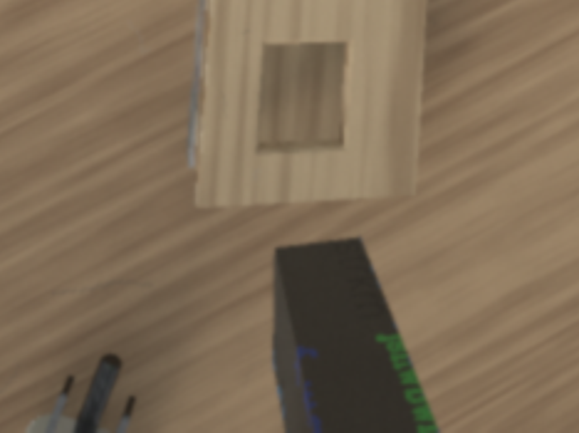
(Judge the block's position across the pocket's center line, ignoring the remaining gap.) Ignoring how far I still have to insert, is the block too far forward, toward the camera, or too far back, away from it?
It's too far back.
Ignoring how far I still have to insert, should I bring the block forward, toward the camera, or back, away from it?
I should bring it forward.
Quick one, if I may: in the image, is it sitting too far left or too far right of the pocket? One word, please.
left
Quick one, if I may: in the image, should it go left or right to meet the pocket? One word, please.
right
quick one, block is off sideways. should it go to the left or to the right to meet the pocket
to the right
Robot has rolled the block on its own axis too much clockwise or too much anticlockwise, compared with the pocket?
anticlockwise
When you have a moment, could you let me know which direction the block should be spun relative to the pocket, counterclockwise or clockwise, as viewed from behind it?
Clockwise
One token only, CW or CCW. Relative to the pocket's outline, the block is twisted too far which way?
CCW
